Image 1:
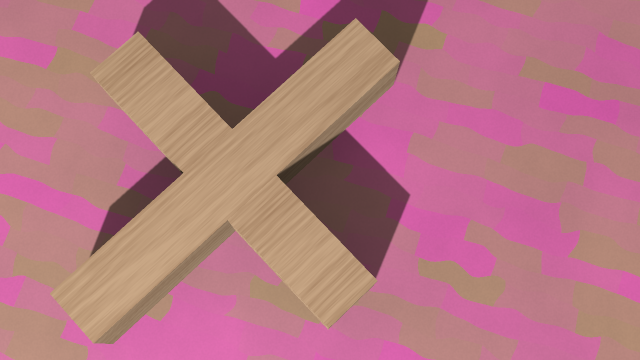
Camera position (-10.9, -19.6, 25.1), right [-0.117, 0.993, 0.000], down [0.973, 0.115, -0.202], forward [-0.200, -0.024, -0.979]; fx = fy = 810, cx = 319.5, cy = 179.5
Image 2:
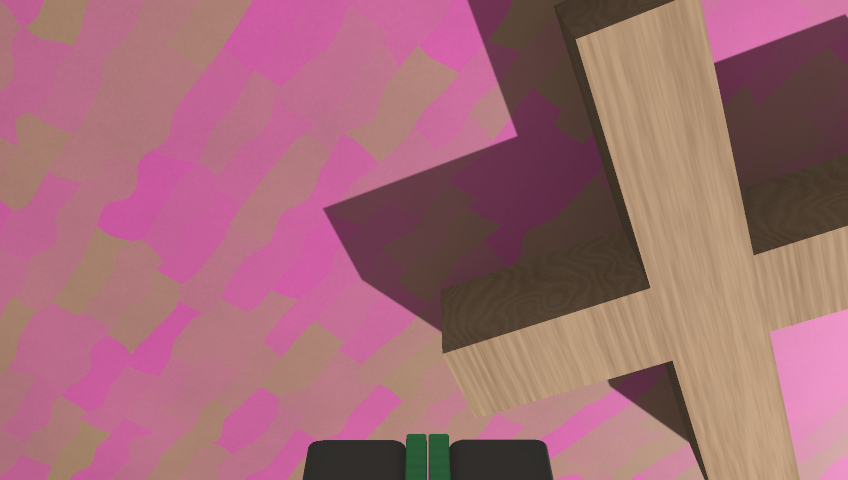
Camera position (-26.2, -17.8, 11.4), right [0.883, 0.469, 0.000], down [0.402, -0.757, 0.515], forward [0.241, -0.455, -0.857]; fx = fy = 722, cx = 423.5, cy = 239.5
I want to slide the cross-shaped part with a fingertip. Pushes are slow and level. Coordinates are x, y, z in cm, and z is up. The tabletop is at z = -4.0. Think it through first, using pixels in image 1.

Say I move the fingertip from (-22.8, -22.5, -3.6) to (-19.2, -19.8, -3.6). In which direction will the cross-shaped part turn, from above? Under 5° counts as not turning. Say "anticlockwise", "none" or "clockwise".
Center of mass: (233, 181)
Path: (278, 17) to (339, 115)
Looking along the push, its line passes 4.5 cm left of the center of mass.
Pushing on the left turns it clockwise.
Answer: clockwise
